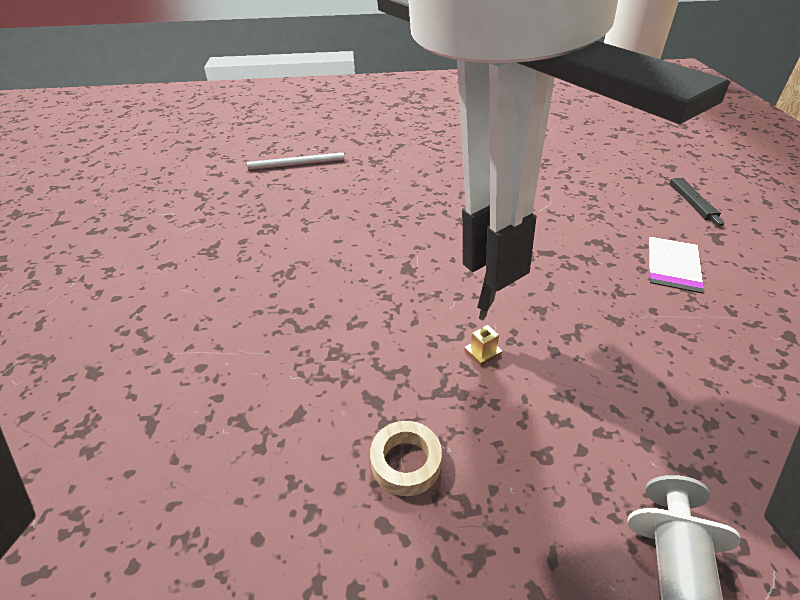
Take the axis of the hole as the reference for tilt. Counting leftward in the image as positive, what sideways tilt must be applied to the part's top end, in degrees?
3°
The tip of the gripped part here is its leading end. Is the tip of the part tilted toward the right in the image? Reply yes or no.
no
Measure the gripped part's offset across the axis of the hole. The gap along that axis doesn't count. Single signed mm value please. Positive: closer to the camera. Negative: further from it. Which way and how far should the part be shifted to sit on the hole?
5.7
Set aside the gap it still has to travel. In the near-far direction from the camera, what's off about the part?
It's too far from the camera.
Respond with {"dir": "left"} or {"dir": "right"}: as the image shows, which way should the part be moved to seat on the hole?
{"dir": "right"}
